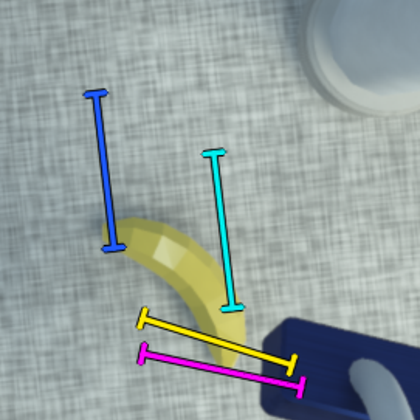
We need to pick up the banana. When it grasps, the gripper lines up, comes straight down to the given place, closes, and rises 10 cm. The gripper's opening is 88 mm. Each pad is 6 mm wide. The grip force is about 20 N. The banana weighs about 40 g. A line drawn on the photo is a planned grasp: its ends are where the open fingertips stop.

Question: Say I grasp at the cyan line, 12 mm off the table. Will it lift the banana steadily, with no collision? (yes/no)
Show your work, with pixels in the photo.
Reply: Open fingertips: (213, 153) and (232, 308)
Way in: a finger hits the banana at (233, 312).
Answer: no
